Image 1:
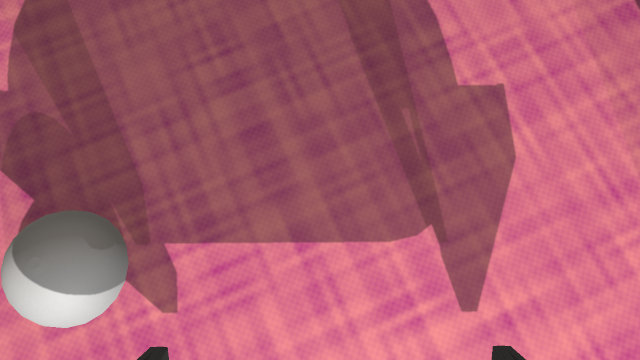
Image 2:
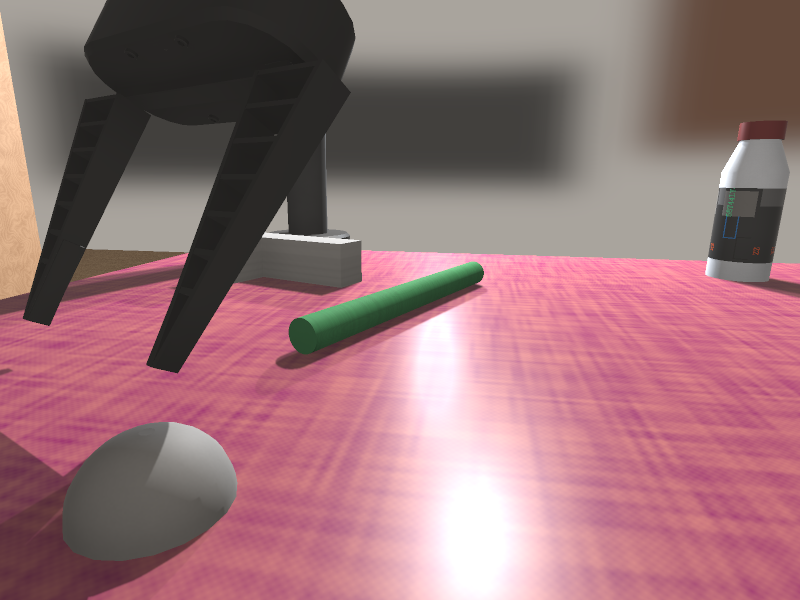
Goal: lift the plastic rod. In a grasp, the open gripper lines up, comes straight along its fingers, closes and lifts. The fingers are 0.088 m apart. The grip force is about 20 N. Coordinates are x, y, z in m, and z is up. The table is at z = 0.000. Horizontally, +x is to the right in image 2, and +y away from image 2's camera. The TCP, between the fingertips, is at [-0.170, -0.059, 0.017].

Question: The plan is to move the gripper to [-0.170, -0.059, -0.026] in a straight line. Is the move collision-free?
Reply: No.
